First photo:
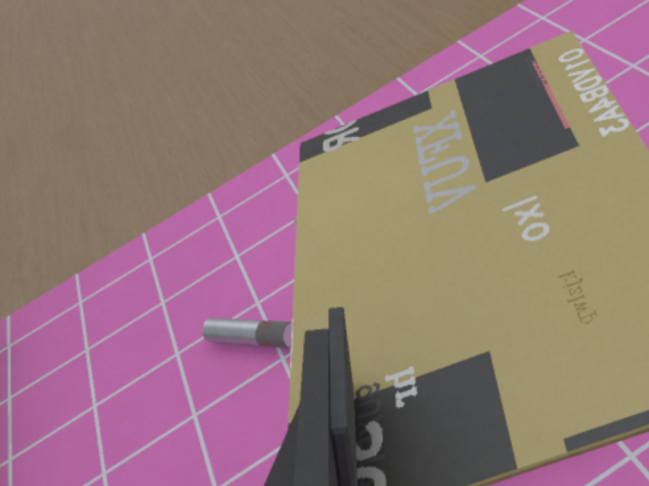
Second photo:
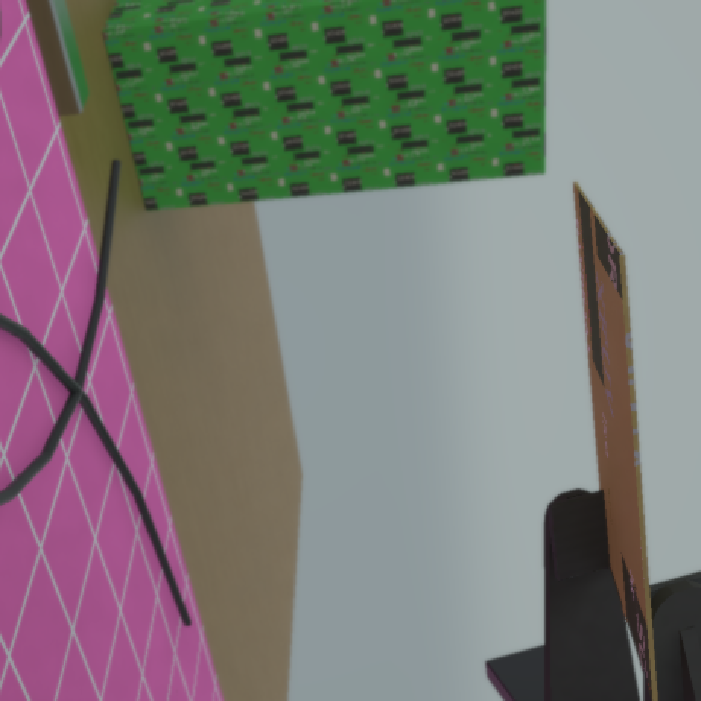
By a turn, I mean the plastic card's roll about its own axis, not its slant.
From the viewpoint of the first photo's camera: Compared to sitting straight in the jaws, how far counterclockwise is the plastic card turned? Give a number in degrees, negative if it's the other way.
+19
